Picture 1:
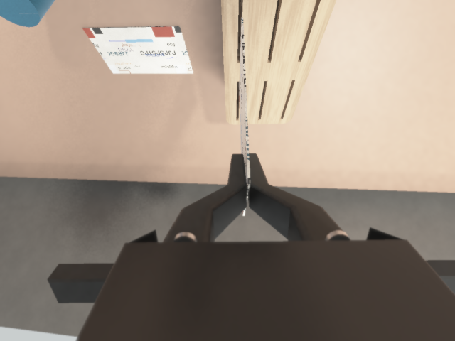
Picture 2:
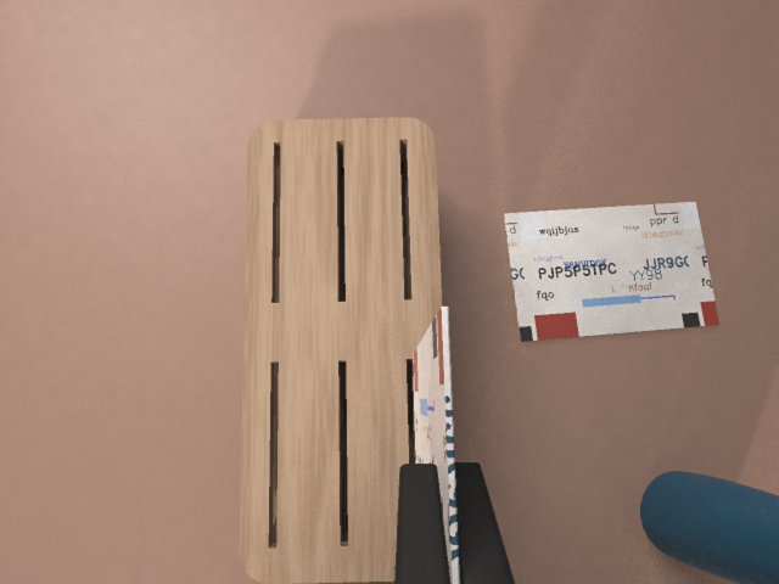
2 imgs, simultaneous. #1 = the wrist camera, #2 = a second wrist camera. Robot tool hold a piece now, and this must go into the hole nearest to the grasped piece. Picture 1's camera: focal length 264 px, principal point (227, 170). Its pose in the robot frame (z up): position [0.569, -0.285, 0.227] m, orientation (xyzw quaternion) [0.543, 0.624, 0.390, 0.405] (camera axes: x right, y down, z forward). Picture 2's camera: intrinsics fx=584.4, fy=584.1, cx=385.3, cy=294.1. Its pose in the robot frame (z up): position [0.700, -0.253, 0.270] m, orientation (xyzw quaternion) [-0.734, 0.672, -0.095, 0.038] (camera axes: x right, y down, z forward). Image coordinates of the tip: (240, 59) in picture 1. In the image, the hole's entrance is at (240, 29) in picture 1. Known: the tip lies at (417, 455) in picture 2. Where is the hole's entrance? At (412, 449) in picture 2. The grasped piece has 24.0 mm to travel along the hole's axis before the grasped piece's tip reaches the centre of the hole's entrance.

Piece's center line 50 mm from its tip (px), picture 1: (243, 134)
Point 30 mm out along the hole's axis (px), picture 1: (241, 67)
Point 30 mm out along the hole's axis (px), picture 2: (417, 458)
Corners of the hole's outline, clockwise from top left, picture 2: (406, 359), (413, 358), (419, 544), (411, 544)
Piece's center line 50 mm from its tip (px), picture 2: (431, 481)
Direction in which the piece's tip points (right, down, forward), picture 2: [0.00, 0.18, 0.98]
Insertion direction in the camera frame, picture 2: [0.00, 0.18, 0.98]
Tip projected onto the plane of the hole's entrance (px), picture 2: (413, 448)
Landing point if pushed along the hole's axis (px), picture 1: (239, 29)
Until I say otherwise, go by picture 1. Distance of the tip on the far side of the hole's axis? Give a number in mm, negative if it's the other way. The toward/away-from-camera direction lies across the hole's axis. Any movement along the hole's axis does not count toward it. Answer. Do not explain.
0.1
